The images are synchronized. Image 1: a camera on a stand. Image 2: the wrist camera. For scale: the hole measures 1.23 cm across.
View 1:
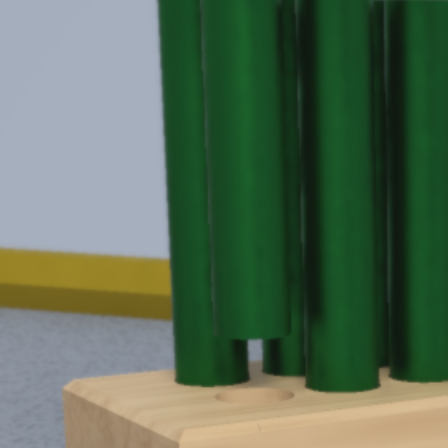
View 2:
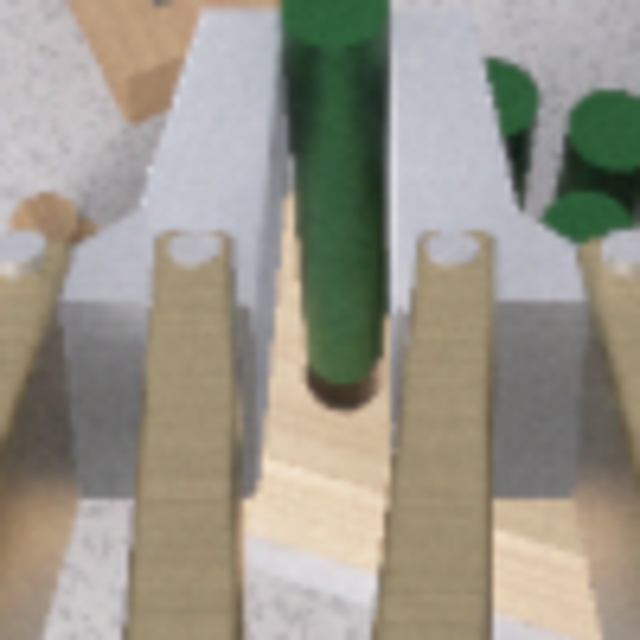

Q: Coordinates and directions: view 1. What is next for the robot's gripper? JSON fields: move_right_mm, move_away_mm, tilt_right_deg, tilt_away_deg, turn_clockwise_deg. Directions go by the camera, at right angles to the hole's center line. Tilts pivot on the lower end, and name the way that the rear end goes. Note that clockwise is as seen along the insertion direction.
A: {"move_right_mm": 0.0, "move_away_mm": -0.2, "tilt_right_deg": 0, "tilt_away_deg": 0, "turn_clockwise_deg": 0}
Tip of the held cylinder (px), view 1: (252, 333)
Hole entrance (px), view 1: (255, 395)
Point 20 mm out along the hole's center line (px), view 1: (250, 269)
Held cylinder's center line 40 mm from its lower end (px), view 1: (243, 70)
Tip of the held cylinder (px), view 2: (344, 344)
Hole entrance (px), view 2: (344, 373)
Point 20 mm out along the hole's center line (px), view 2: (342, 315)
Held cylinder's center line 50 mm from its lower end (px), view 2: (339, 172)
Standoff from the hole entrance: 10 mm
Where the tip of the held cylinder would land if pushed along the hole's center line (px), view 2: (345, 372)
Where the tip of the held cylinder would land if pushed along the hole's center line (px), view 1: (255, 395)
